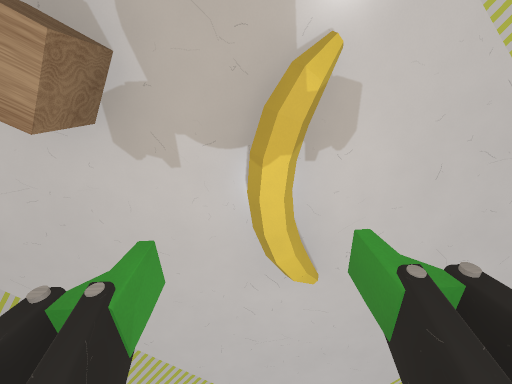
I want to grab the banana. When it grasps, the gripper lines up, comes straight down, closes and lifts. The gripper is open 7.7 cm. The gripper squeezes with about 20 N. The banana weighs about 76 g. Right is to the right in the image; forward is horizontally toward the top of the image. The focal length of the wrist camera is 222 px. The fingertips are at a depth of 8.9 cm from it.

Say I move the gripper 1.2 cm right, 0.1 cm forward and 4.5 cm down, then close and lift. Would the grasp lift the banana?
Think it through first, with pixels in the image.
Open fingertips: [208, 208] and [338, 201]
Their height above the table: 3.0 cm
Way in: clear.
Between the pads: nothing. They close 0.5 cm short of it.
Answer: No.
